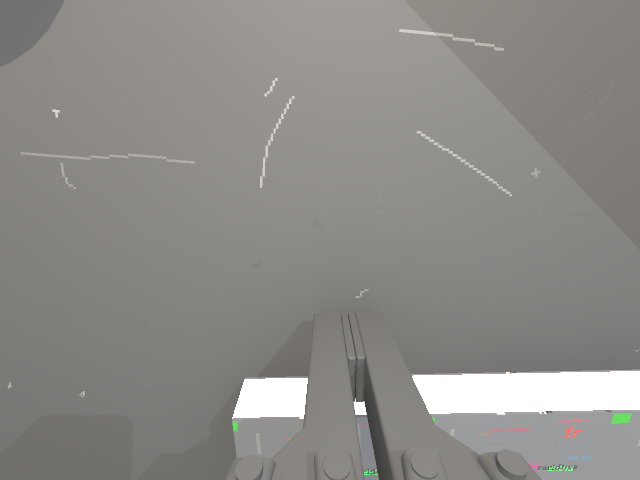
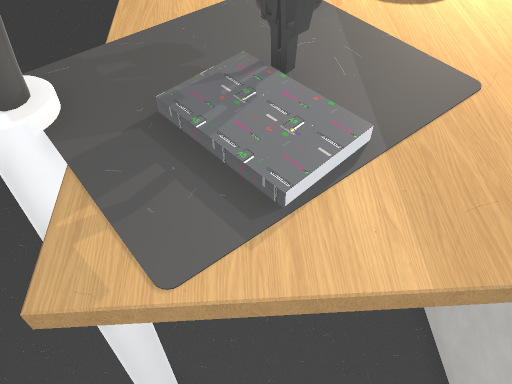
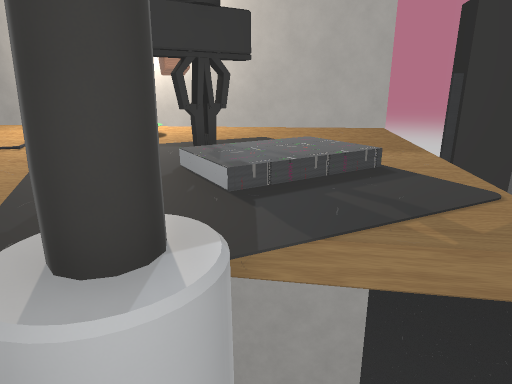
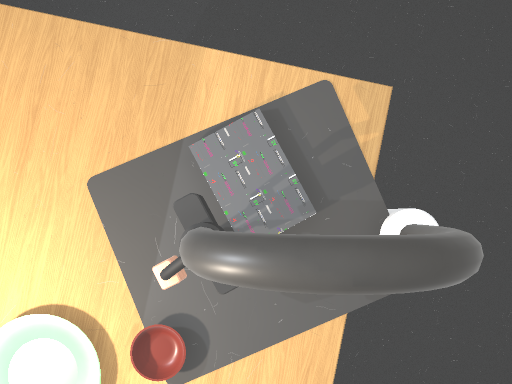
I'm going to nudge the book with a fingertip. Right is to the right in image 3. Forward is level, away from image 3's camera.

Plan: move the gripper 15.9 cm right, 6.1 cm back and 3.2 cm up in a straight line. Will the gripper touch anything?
Yes.
